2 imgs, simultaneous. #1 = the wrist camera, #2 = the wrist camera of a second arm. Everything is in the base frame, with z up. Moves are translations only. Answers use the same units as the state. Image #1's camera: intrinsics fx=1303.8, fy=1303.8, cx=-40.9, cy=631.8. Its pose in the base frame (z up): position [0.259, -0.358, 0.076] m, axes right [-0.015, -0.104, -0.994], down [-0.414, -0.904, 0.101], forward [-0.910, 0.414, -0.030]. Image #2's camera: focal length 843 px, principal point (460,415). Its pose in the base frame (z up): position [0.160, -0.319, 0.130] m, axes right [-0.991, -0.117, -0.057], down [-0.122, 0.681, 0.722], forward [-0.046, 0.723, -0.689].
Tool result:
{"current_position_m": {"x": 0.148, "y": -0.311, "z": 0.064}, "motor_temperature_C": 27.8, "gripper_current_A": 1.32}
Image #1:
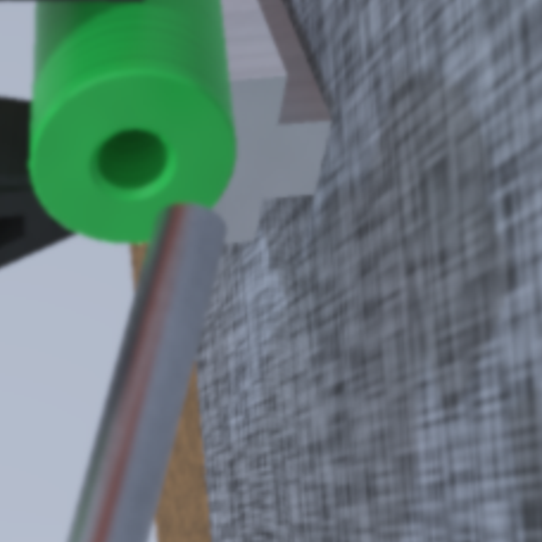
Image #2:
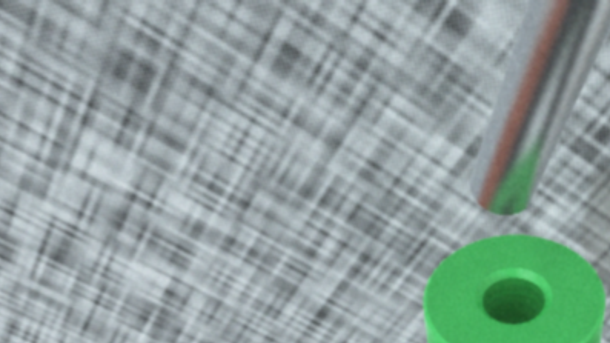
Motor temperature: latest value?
27.8 C

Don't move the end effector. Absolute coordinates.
{"x": 0.148, "y": -0.311, "z": 0.064}

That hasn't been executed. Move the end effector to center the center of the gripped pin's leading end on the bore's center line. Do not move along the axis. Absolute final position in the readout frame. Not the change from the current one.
{"x": 0.146, "y": -0.310, "z": 0.069}
